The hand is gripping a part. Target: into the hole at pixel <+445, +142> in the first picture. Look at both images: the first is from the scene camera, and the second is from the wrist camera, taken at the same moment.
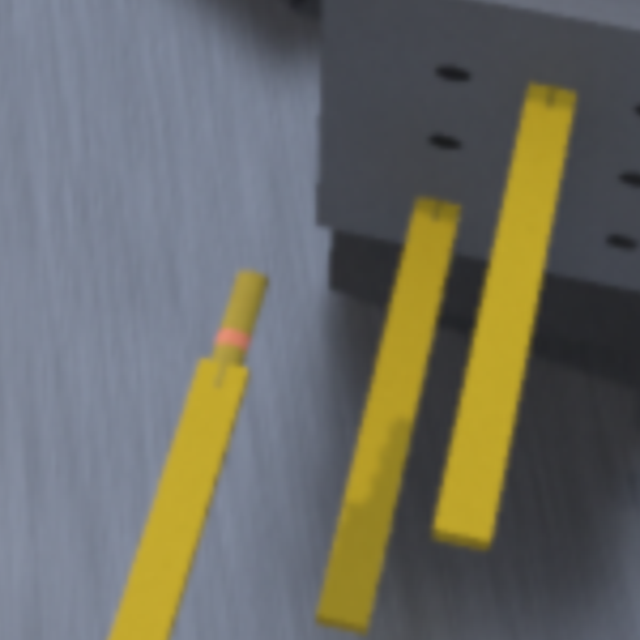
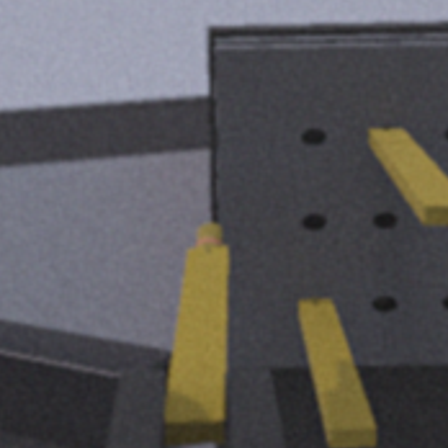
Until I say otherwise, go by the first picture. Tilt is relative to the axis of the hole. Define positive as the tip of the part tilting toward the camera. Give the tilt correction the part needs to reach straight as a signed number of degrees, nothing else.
-3

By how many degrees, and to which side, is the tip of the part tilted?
2° to the right

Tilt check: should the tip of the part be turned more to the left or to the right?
left

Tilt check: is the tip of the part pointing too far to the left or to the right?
right

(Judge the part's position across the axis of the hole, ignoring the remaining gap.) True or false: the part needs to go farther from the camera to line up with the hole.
True

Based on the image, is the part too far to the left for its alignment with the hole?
Yes

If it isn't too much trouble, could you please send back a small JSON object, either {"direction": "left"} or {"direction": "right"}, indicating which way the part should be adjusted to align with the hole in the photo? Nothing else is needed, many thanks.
{"direction": "right"}
